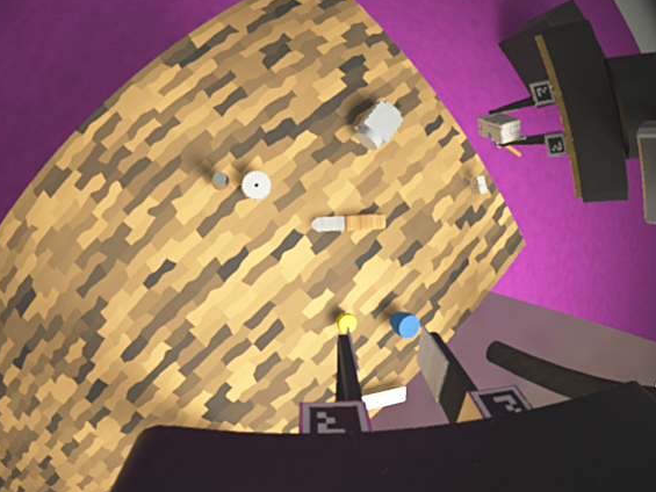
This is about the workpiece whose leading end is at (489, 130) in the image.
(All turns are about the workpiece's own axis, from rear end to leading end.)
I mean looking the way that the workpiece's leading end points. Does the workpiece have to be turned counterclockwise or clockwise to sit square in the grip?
clockwise
